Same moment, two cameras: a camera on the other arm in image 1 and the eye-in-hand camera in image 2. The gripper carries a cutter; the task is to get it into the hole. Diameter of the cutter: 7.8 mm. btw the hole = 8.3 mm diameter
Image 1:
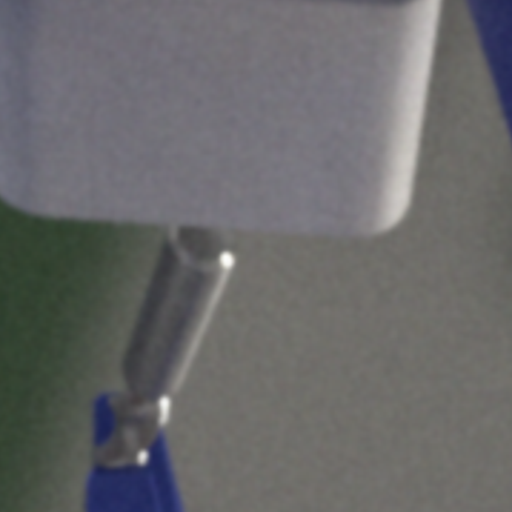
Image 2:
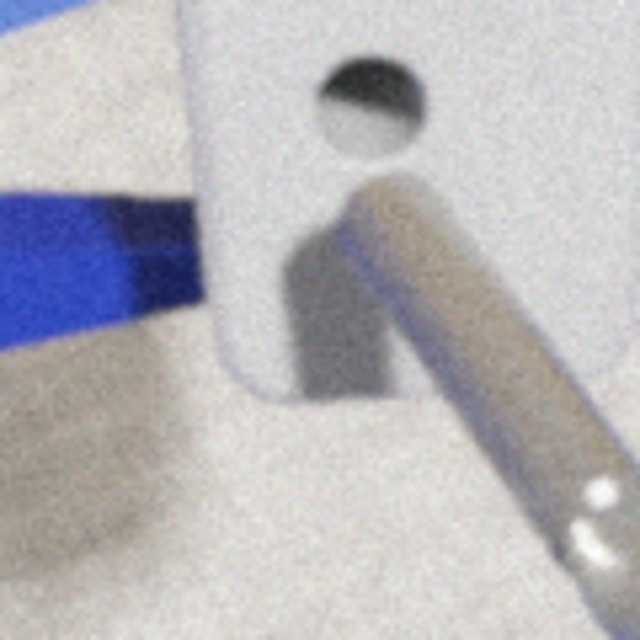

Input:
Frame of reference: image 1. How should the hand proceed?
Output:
Swing the cutter's tail end 9° to the right and 15° toward the viewer, pivoting on its leading end. Move the cutter 2 mm to the right and 1 mm away from the viewer. Then guide it straight in.
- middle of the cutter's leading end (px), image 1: (204, 232)
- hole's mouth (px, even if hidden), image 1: (229, 141)
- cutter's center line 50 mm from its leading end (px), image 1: (136, 409)
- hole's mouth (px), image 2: (371, 113)
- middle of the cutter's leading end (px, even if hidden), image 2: (385, 214)
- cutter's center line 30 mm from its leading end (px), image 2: (565, 467)
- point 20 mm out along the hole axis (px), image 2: (402, 230)
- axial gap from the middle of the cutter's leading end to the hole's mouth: 13 mm
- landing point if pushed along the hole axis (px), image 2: (365, 139)
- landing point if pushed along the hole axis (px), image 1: (210, 143)

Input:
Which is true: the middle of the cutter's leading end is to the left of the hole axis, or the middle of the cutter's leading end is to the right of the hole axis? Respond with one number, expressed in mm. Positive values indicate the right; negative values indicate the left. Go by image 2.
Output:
-1
